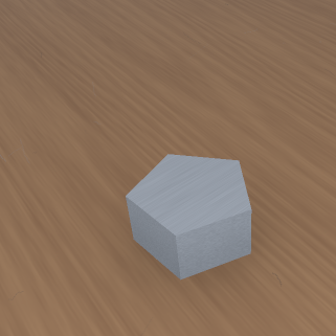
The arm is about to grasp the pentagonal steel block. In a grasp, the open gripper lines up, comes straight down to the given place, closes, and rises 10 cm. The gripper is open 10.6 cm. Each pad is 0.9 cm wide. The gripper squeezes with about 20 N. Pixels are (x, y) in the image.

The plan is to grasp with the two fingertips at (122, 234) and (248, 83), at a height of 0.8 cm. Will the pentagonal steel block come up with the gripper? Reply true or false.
false
